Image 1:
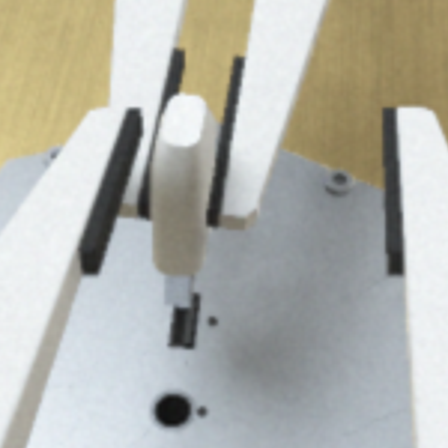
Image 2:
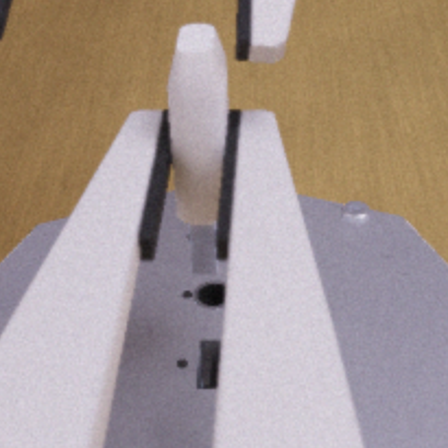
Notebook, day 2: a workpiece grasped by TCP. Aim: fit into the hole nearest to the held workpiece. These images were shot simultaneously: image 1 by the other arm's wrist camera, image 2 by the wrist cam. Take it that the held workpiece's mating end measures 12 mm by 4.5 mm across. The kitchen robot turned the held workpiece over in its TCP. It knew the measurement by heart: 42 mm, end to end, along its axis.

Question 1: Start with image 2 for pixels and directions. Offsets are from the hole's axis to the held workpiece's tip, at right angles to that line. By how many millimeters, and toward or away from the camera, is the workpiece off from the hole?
5.0 mm away from the camera.
